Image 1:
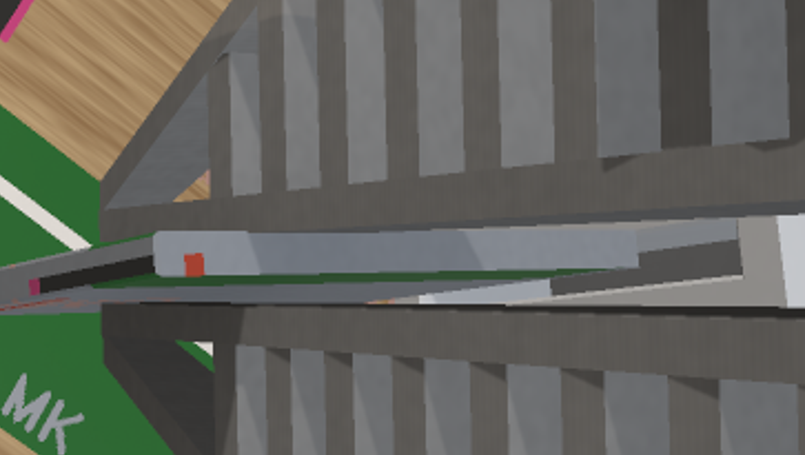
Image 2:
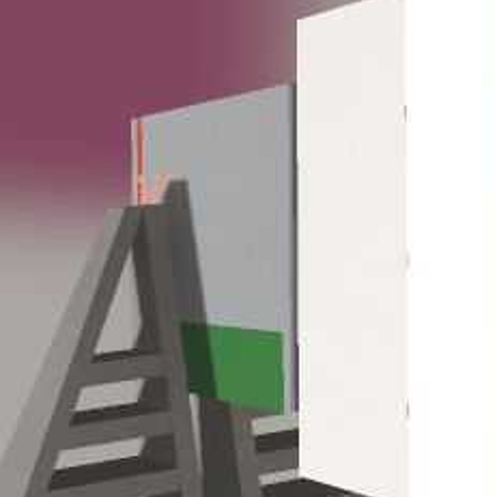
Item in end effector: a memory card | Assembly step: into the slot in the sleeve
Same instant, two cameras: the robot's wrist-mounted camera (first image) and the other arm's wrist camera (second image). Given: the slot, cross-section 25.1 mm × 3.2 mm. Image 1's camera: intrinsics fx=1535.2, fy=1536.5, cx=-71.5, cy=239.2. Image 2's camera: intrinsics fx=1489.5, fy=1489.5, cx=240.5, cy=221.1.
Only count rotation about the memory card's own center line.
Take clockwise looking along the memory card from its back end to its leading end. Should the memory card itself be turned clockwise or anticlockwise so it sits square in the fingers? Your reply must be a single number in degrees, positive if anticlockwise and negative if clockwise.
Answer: -5.5

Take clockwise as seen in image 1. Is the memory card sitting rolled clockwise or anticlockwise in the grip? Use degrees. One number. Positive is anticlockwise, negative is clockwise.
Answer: 5.5

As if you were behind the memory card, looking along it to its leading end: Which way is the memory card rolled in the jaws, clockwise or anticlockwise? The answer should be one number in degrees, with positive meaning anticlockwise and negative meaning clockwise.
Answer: 5.5
